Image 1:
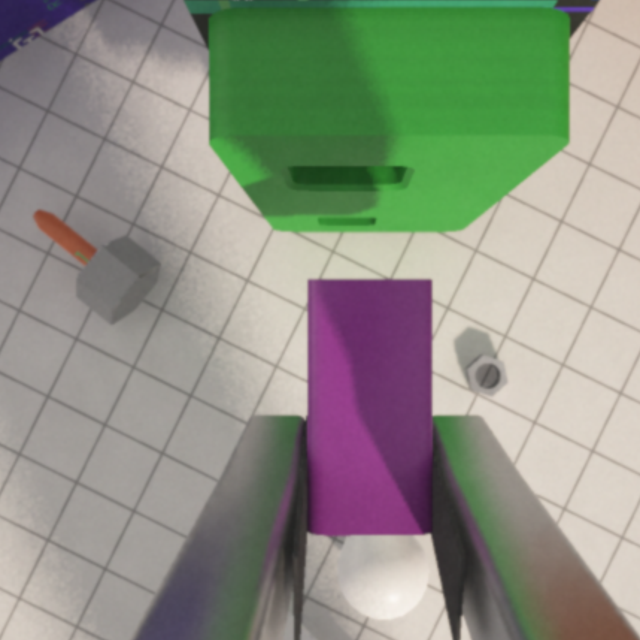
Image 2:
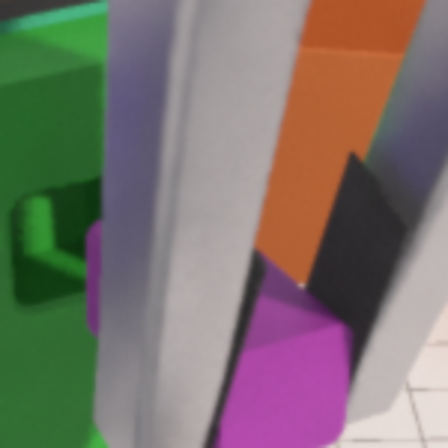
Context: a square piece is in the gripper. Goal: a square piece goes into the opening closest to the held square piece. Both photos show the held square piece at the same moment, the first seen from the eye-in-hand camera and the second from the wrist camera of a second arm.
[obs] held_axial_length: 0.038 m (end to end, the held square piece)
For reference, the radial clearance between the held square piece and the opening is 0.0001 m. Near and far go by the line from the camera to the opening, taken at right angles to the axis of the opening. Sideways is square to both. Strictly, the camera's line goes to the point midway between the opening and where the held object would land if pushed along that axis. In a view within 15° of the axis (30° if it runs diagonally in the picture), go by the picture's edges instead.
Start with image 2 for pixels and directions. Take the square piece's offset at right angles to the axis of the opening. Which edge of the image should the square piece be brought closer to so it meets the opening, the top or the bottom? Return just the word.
bottom
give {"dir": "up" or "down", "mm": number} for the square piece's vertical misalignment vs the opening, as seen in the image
{"dir": "up", "mm": 5}
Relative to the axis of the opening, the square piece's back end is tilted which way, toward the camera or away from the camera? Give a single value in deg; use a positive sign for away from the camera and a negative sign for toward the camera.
0
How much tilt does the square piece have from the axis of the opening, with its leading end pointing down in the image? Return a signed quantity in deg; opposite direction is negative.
0
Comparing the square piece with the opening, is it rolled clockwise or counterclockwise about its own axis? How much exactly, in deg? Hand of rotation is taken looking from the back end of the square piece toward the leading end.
clockwise, 1°
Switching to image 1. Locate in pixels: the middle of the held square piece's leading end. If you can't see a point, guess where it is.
[368, 282]
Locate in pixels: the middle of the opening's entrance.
[347, 179]
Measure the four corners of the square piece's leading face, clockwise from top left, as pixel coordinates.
[306, 278], [435, 278], [420, 285], [311, 285]
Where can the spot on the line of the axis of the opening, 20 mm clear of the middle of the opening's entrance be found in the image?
[347, 298]
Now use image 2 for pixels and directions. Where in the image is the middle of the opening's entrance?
[72, 244]
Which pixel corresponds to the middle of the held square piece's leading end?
[146, 266]
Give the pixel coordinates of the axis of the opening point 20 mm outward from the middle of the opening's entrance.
[133, 305]
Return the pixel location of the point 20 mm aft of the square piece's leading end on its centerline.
[215, 333]
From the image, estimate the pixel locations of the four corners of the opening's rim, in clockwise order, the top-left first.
[12, 202], [128, 173], [129, 282], [17, 313]
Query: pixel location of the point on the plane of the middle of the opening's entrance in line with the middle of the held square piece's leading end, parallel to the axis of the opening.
[92, 214]
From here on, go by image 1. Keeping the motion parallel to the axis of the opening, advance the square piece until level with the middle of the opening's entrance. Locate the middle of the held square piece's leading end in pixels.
[368, 174]
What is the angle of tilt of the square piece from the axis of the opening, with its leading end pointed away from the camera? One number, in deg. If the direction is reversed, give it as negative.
0
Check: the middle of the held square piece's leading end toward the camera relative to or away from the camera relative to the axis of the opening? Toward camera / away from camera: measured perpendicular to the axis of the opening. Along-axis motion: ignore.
toward
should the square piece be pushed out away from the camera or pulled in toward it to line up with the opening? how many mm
pushed out away from the camera, 4 mm
